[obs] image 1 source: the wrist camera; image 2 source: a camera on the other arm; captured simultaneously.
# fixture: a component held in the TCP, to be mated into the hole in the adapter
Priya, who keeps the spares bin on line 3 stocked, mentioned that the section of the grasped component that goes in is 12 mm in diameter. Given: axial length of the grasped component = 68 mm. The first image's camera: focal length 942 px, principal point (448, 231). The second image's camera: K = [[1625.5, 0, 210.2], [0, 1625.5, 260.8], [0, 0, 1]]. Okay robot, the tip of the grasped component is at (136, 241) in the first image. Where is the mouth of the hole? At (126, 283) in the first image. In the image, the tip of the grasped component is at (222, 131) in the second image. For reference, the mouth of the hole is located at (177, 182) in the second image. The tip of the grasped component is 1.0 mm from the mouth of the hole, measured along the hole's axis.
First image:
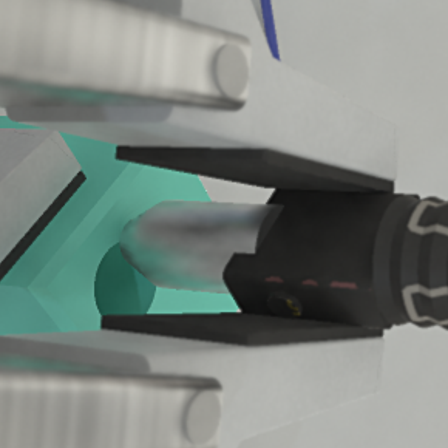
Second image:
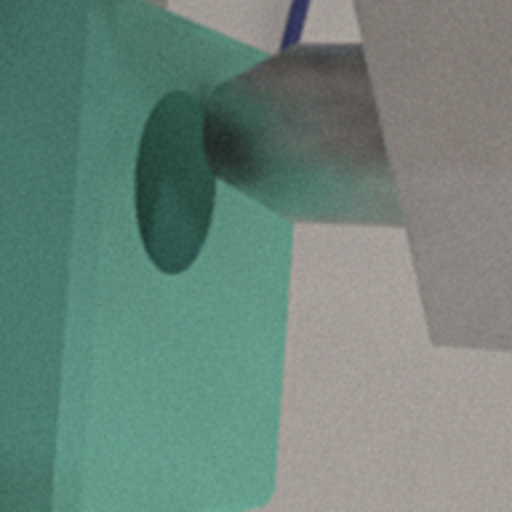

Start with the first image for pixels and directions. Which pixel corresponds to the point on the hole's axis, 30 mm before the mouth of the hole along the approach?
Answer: (314, 303)
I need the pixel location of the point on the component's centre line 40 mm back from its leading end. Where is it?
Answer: (397, 259)
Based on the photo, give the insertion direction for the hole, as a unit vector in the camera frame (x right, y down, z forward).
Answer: [-0.92, -0.06, 0.39]
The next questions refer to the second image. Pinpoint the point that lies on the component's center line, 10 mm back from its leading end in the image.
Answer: (361, 134)
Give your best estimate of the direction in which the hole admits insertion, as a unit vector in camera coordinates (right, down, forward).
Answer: [-0.91, -0.06, 0.42]
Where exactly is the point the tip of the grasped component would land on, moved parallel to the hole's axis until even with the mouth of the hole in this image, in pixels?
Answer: (209, 131)
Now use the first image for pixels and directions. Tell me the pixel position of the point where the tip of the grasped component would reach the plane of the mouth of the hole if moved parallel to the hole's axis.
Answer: (130, 241)
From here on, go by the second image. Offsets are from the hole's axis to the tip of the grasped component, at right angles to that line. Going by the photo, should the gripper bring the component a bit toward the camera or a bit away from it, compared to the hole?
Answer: A bit toward the camera, 5 mm.
